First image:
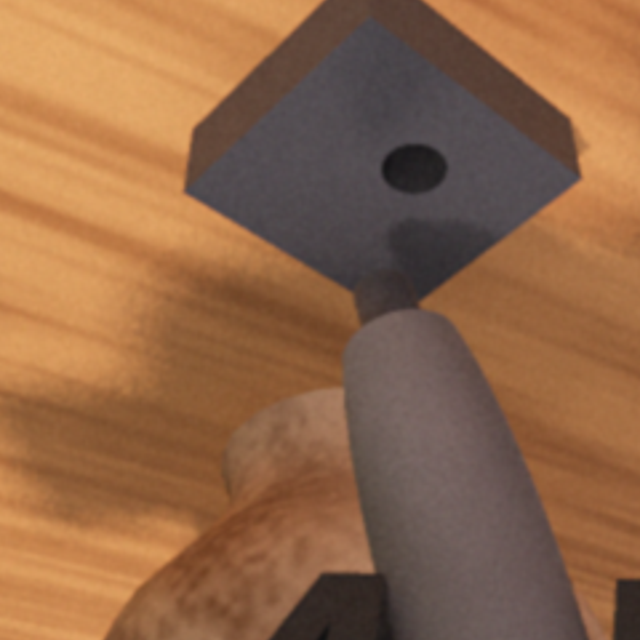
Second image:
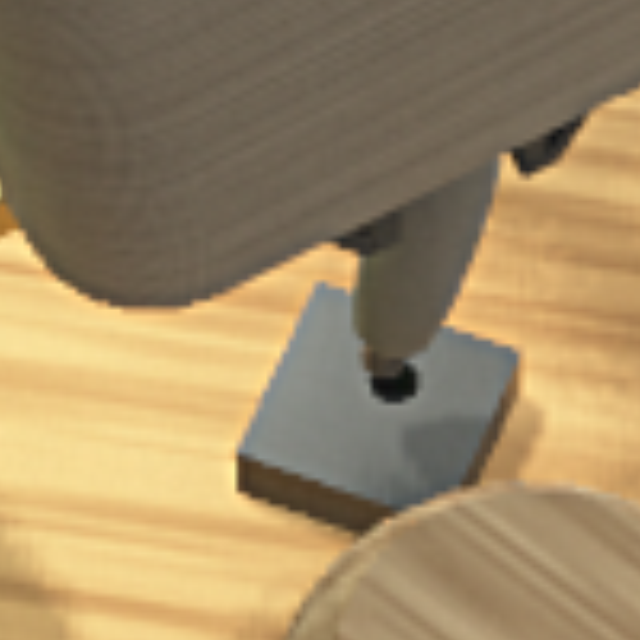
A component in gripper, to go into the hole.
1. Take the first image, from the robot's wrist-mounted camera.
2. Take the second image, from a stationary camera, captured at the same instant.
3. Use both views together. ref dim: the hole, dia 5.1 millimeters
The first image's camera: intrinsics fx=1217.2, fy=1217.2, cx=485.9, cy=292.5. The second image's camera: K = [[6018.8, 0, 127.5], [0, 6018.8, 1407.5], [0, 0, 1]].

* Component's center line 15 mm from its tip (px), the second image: (411, 267)
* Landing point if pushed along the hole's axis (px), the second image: (380, 414)
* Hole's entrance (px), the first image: (414, 169)
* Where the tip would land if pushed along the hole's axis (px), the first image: (380, 199)

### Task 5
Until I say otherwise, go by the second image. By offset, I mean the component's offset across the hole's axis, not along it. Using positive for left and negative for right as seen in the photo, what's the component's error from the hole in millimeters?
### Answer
+1.3 mm

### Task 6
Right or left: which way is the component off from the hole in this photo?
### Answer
It's off to the left.

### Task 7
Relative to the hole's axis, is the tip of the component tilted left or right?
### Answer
Left

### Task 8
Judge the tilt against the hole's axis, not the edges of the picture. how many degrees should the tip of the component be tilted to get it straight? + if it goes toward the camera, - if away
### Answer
-5°

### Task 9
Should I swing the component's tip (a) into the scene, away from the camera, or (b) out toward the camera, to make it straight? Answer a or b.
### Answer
a
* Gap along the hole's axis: 9.8 mm
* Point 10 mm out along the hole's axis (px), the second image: (396, 326)
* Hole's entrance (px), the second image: (394, 381)
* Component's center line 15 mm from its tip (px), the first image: (432, 451)
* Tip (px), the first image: (382, 290)

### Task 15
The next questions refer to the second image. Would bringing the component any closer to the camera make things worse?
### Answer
Yes

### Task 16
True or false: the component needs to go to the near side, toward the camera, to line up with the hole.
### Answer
False
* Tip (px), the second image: (381, 361)
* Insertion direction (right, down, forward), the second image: [0.03, 0.38, 0.93]
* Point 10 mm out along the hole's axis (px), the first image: (419, 261)
